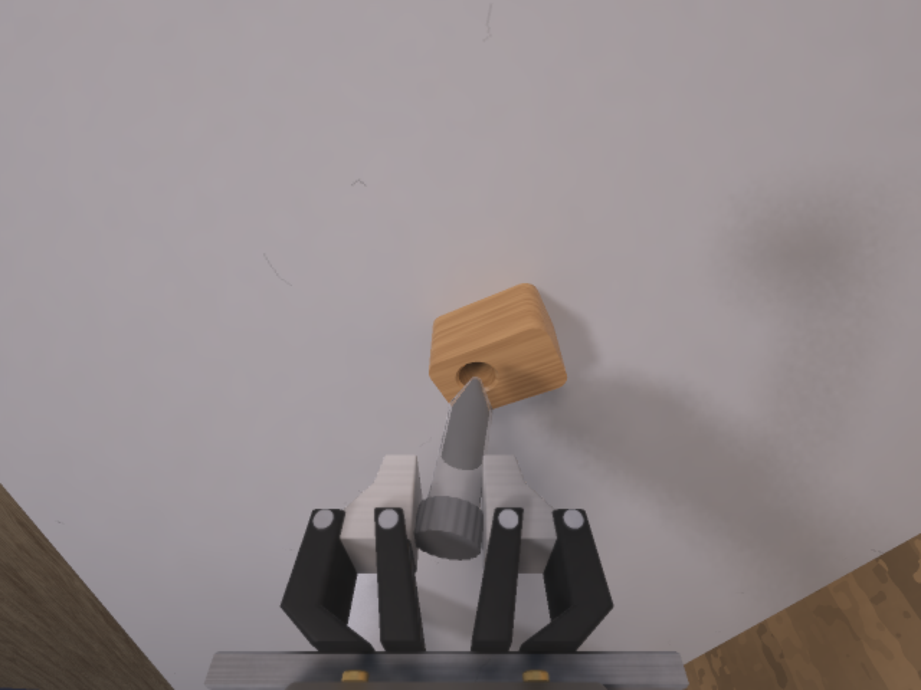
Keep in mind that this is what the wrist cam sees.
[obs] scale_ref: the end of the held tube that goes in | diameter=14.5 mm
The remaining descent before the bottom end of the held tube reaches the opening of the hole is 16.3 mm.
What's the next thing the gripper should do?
Tilt the held tube's rear end 9° to the right and 4° toward the viewer, pivoting on its tip. Shift the held tube 14.7 mm away from the viewer. Then guide it straight in.
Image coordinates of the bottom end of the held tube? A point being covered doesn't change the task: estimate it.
(476, 380)
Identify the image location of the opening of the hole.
(477, 378)
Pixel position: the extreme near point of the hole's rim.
(476, 364)
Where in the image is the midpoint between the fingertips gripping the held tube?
(450, 477)
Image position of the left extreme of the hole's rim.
(458, 378)
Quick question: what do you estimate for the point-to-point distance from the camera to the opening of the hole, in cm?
17.3 cm
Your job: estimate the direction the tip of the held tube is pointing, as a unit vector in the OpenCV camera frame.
[0.16, -0.68, 0.71]
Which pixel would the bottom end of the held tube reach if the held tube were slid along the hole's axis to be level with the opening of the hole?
(475, 350)
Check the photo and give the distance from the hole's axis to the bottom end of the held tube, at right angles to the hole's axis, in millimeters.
14.7 mm
